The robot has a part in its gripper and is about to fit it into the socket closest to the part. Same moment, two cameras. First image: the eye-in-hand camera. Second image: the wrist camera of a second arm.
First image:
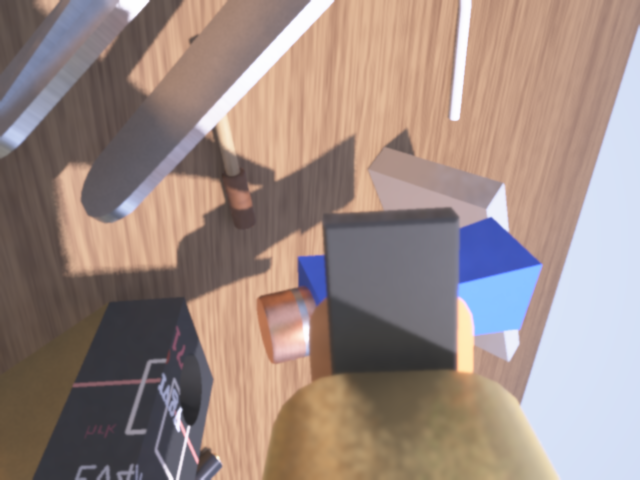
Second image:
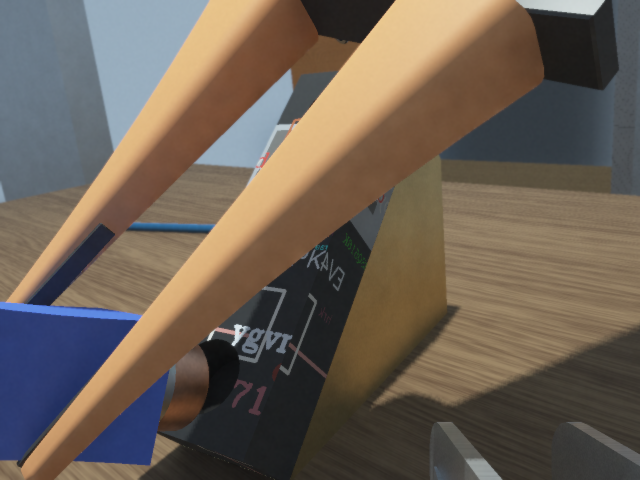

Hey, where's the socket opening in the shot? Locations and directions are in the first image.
(191, 389)
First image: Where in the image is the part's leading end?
(264, 330)
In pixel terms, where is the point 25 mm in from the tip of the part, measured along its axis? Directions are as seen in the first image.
(339, 312)
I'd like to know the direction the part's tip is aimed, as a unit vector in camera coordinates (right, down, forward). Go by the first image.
[-0.94, 0.19, -0.27]
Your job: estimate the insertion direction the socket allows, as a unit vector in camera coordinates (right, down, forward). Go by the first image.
[-0.99, 0.07, 0.07]
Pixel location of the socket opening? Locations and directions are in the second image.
(205, 375)
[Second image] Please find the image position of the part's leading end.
(179, 382)
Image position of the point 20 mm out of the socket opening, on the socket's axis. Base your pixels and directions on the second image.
(163, 347)
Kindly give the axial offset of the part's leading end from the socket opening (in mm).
25.9
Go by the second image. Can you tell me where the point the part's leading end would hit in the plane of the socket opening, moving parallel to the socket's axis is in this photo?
(236, 416)
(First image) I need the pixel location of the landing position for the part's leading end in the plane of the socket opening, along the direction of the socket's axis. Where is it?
(183, 335)
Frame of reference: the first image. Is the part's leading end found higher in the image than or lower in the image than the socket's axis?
higher
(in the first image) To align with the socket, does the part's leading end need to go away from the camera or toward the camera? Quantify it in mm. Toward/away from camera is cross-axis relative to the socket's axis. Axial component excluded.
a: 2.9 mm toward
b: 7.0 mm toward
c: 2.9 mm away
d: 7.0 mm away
d
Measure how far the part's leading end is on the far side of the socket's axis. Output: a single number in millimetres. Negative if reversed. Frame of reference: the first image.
-7.0
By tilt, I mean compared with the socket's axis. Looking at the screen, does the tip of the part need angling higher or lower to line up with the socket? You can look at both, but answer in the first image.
Higher
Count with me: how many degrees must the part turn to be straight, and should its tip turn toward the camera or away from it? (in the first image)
17.9 degrees, away from the camera.
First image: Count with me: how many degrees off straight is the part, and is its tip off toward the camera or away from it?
17.9 degrees, toward the camera.
